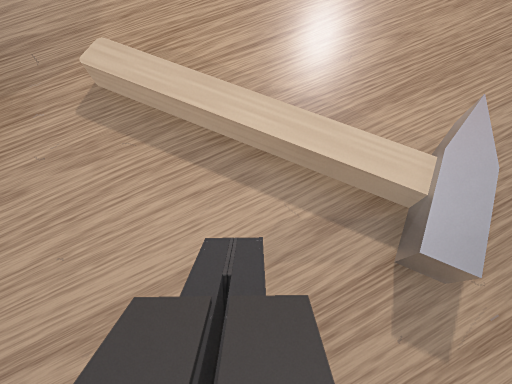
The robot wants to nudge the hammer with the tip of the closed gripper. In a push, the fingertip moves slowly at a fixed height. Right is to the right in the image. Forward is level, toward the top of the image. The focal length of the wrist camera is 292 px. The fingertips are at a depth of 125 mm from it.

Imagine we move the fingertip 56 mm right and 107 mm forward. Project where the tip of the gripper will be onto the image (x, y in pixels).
(338, 66)

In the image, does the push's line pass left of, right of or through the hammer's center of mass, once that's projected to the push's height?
Left of it

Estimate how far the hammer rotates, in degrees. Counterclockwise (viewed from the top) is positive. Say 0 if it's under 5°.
-47

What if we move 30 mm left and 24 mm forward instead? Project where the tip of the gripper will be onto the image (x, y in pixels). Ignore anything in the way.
(170, 202)

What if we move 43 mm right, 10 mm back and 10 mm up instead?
(345, 277)

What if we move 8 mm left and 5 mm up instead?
(214, 253)
